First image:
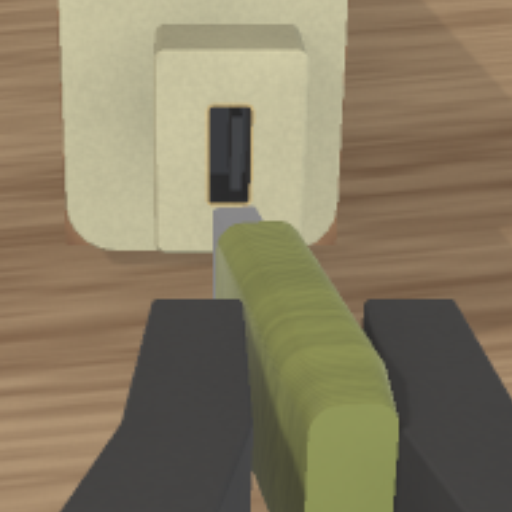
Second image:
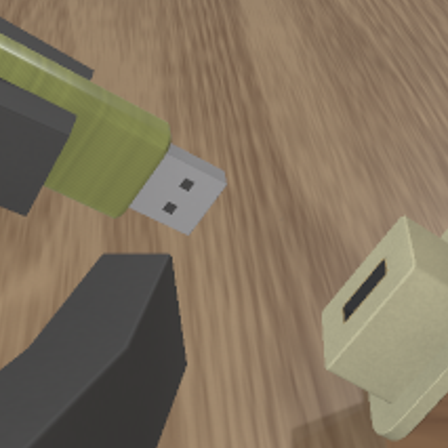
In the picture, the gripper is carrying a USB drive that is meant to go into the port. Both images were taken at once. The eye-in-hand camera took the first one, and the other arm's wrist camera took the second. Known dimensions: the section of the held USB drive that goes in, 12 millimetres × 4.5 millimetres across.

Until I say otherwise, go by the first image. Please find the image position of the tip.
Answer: [233, 260]
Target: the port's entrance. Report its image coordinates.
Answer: [229, 155]
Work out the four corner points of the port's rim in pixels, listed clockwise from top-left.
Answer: [209, 106], [251, 106], [249, 203], [208, 203]
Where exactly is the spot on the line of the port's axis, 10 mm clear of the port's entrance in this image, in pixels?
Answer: [232, 181]
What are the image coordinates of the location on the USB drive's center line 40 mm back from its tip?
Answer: [327, 446]
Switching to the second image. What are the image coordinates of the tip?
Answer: [207, 203]
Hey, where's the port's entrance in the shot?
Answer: [364, 290]
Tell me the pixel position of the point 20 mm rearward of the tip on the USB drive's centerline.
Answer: [98, 150]
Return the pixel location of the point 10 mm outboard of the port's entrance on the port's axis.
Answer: [318, 264]
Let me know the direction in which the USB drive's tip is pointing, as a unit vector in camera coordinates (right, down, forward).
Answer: [0.75, 0.39, 0.54]
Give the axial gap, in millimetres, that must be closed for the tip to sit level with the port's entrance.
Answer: 32.2 mm
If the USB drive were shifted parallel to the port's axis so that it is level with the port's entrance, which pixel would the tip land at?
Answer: [360, 292]
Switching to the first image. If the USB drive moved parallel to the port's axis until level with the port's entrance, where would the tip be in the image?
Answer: [224, 163]
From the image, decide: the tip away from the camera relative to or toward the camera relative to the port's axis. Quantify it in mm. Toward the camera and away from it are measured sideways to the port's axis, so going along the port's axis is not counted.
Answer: Away, 1.0 mm
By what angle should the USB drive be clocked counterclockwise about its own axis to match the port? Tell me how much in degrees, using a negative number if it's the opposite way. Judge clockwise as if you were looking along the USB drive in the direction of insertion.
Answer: 0
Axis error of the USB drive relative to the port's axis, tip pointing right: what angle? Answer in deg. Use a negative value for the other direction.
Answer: -9
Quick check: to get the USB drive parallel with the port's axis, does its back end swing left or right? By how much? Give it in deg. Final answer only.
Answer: Left, 9°
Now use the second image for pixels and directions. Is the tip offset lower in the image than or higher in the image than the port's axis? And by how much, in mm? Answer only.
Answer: Lower, 0.7 mm
